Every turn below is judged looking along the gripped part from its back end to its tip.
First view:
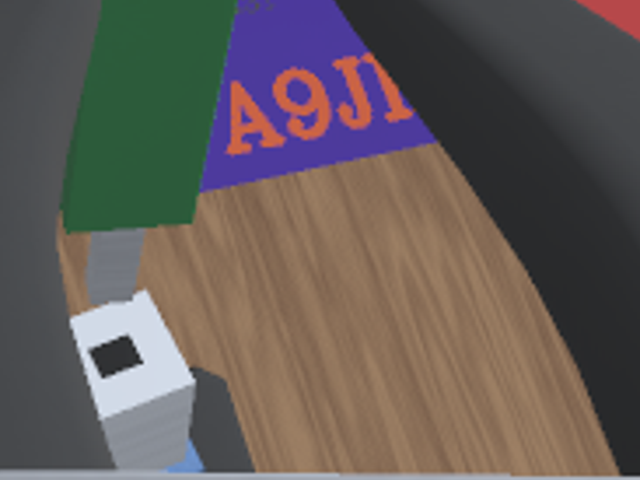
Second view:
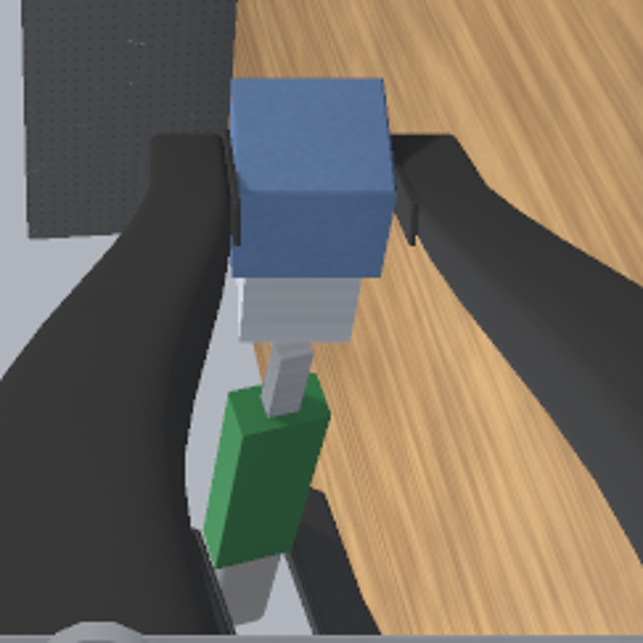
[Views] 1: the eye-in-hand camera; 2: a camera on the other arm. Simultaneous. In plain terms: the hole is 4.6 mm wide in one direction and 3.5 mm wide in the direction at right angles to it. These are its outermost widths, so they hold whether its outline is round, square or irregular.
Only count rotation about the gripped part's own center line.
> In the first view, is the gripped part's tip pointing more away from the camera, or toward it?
away
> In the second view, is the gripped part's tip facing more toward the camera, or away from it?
toward
